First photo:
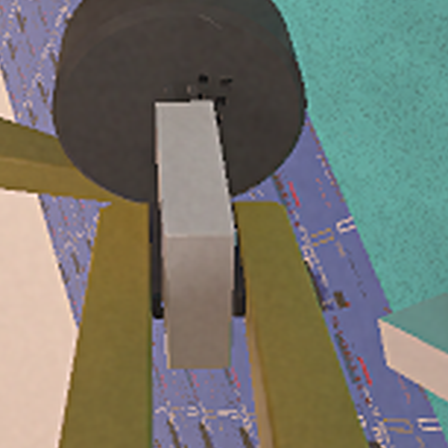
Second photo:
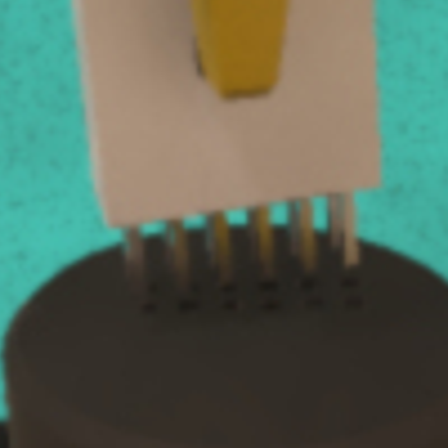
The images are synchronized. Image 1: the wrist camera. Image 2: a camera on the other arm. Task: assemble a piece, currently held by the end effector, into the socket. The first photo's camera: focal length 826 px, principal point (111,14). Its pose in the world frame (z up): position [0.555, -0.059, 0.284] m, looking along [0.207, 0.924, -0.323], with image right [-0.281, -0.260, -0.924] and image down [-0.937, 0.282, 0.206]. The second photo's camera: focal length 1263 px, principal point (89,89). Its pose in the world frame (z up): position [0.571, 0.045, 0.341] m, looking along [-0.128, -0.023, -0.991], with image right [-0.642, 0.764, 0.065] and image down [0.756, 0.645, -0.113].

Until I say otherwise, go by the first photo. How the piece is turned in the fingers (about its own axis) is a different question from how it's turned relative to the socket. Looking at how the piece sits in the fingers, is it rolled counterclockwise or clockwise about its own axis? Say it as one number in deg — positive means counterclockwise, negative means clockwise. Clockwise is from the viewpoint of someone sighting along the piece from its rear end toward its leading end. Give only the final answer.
0
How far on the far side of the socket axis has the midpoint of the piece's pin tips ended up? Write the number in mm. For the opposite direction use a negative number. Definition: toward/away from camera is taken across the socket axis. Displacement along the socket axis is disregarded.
-1.8
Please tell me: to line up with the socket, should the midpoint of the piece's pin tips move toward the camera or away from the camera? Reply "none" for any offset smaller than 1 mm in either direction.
Away
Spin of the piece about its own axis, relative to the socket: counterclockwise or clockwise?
Counterclockwise
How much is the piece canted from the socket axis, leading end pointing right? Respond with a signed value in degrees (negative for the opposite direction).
-1
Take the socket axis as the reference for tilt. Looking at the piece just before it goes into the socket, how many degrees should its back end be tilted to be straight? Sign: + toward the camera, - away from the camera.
-3°
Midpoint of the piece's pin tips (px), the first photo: (181,135)
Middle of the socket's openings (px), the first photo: (203,126)
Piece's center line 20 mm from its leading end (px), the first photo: (190,223)
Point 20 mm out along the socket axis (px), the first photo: (212,215)
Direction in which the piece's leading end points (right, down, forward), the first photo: [0.01, -0.46, 0.89]
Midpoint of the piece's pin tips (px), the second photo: (241,270)
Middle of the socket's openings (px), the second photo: (249,294)
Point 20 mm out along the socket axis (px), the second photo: (244,74)
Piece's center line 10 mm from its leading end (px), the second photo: (231,157)
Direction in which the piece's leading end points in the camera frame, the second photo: [0.11, 0.95, 0.30]
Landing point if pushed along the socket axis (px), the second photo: (242,315)
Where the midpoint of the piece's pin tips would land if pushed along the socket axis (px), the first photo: (180,118)
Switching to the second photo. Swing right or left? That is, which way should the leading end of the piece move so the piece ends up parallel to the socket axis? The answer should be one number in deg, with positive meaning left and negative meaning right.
3
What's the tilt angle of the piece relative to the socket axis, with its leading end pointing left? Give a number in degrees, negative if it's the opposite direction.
-3
